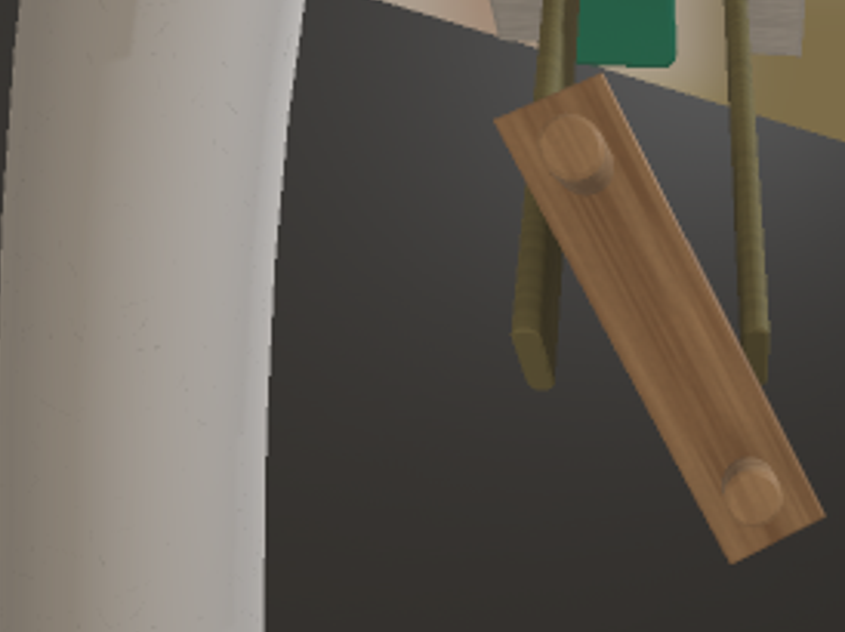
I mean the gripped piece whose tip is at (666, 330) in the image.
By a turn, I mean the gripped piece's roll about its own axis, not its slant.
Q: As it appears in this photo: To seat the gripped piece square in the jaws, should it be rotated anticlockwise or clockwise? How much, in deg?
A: Clockwise, 25 deg
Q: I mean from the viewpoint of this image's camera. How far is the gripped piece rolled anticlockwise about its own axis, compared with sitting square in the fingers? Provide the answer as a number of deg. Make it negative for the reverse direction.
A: 25
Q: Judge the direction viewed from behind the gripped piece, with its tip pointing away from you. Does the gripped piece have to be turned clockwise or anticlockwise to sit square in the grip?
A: Anticlockwise
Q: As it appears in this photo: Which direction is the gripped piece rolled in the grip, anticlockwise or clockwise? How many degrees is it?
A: Anticlockwise, 25 deg
